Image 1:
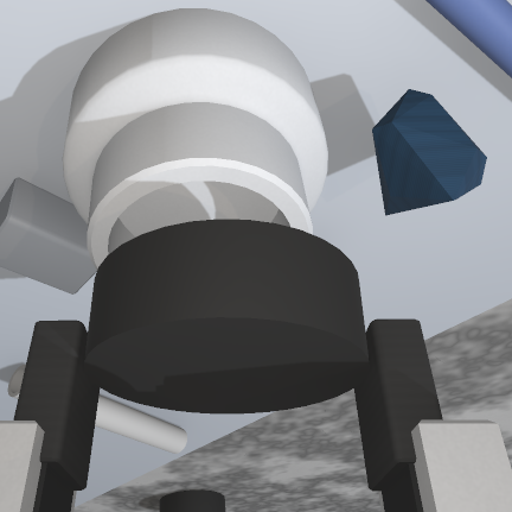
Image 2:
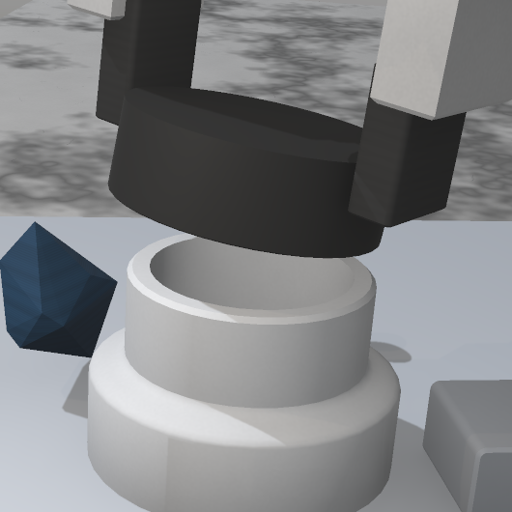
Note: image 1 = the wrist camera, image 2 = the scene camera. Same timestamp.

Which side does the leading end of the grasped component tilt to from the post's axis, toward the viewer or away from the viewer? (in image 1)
toward

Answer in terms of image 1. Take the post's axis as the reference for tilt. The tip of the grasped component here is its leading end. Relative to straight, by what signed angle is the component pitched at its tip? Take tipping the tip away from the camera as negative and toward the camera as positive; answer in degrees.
+9°

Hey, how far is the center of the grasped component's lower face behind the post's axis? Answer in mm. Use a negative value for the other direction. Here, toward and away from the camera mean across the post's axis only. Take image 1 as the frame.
+2.5

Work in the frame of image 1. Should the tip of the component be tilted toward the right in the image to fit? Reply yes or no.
no

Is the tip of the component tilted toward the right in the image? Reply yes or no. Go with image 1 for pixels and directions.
yes
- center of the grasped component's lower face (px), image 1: [226, 296]
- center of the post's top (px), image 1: [201, 253]
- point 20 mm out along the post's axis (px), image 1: [205, 324]
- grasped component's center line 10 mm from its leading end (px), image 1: [226, 337]
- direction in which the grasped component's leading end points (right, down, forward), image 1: [0.01, -0.91, 0.41]
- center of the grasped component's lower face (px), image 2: [244, 210]
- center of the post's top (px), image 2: [251, 269]
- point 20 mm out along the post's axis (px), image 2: [258, 178]
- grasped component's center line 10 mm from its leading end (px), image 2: [254, 164]
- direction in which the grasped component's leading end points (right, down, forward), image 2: [-0.19, 0.93, 0.31]
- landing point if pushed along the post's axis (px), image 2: [240, 260]
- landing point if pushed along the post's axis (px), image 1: [222, 259]

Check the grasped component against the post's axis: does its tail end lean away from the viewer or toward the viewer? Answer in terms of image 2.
away

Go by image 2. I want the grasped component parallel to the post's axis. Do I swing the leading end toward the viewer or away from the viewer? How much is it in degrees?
4 deg away
